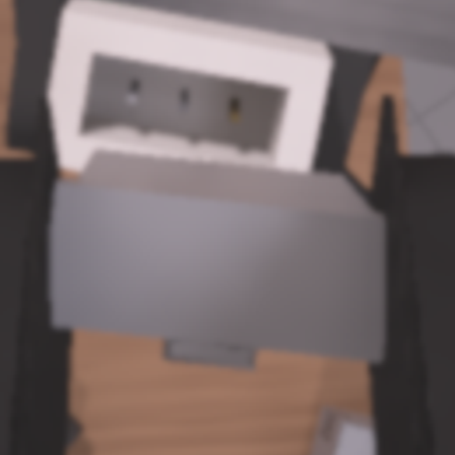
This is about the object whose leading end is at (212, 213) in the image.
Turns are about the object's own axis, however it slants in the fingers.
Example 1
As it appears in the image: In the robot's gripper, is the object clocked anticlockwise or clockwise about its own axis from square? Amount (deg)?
Clockwise, 7°
